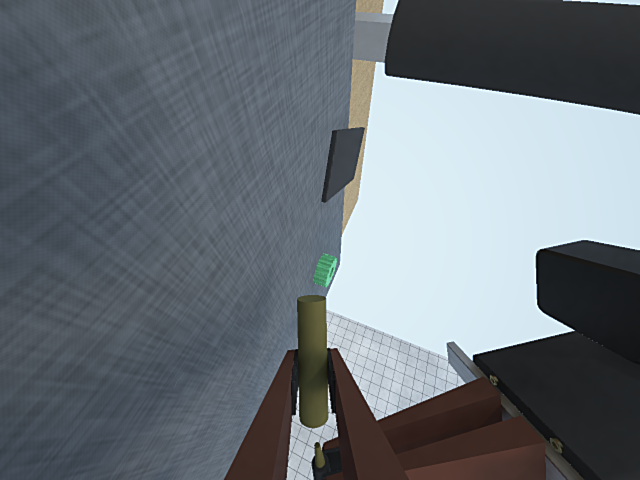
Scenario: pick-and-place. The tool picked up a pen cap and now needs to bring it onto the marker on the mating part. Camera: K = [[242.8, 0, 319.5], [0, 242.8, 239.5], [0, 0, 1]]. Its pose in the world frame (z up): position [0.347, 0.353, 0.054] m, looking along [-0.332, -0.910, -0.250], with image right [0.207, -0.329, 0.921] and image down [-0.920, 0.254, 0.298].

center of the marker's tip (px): [317, 445]
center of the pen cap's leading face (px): [313, 417]
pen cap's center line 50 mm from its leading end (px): [311, 314]
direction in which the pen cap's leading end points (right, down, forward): [0.02, 1.00, 0.01]
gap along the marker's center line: 9.4 mm
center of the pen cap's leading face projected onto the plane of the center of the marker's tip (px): [316, 432]
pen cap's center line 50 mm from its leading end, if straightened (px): [298, 325]
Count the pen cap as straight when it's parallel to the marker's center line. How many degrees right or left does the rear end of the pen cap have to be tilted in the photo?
8.5° left.
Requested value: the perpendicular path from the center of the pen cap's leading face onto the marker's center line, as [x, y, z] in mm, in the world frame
[0.8, 5.4, 2.2]
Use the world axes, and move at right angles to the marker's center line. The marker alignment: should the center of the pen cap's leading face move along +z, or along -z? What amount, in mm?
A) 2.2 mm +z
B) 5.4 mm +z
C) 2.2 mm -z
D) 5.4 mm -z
A
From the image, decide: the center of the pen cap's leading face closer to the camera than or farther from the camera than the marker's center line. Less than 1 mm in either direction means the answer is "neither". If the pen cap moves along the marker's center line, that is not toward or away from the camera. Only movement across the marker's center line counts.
farther
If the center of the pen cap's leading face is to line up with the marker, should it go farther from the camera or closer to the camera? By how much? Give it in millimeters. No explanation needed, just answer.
closer, 5.8 mm
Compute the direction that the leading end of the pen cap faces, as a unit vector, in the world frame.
[-0.92, 0.24, 0.31]
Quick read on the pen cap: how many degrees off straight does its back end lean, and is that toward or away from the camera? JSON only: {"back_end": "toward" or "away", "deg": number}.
{"back_end": "away", "deg": 11.2}
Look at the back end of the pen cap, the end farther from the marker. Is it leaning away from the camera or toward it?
Away
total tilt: 14.0 degrees
